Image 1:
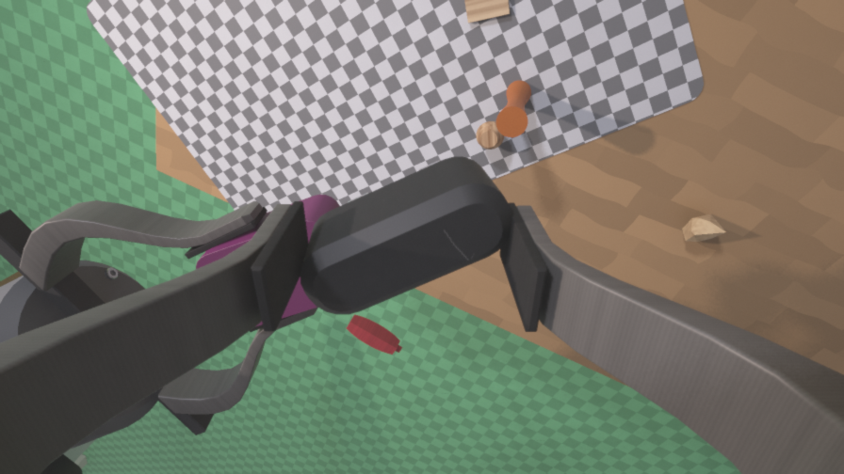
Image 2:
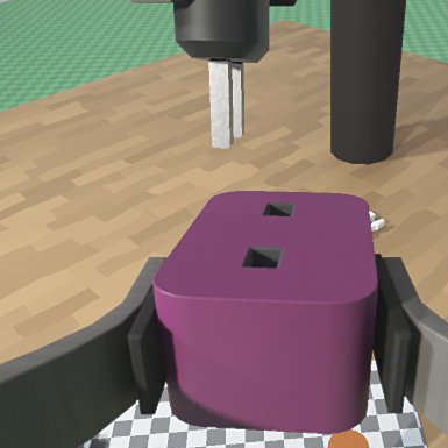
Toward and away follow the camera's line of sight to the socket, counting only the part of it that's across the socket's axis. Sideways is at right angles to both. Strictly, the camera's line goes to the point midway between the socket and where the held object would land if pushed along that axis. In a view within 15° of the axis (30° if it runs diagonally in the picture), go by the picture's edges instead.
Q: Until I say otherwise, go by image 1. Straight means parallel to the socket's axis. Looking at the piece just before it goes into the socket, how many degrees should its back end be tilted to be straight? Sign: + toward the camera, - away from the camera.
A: -3°
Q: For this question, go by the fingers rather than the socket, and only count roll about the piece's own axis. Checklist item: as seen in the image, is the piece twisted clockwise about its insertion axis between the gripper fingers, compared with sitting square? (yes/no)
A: No
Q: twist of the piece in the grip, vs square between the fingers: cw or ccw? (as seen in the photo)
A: ccw
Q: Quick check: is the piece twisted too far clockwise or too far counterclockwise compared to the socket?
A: counterclockwise
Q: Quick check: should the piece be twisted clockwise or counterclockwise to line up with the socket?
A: clockwise
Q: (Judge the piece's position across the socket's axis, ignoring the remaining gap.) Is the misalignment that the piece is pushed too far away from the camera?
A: No
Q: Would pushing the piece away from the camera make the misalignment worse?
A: No
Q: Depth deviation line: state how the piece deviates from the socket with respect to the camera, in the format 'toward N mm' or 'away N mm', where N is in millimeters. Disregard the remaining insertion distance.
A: toward 45 mm
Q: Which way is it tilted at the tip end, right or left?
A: left
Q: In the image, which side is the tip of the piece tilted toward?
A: Left
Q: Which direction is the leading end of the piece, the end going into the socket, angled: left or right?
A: left
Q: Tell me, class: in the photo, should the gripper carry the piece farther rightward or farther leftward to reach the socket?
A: It should carry it farther leftward.
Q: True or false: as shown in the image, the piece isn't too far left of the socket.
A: True
